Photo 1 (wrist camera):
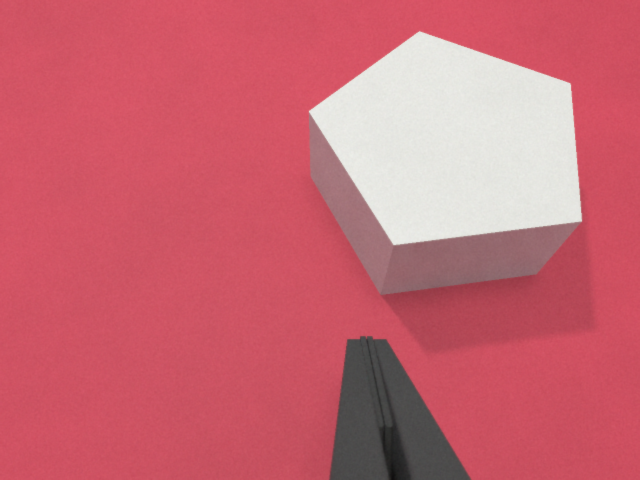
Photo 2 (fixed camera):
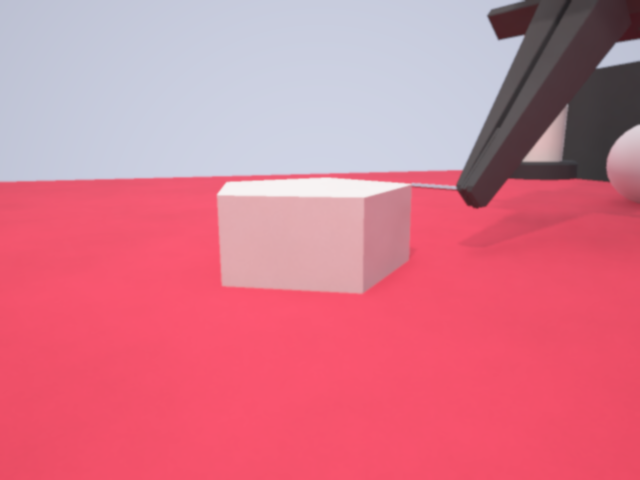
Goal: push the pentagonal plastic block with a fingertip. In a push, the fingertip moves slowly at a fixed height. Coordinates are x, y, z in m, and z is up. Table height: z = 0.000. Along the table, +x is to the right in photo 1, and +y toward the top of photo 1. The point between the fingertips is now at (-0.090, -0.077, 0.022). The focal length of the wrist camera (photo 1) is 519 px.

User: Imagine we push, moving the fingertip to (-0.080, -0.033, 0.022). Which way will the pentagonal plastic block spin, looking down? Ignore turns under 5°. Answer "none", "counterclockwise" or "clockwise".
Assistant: clockwise

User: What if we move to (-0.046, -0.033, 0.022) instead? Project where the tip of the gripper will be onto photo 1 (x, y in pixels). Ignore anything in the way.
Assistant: (532, 193)

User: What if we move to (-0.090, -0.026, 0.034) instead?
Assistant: (360, 140)

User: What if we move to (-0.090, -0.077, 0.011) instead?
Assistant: (361, 376)

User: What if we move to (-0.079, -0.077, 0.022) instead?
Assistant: (415, 362)

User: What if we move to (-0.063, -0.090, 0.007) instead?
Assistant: (481, 440)

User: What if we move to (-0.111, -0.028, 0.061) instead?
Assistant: (261, 58)

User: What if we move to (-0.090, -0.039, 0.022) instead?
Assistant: (359, 213)
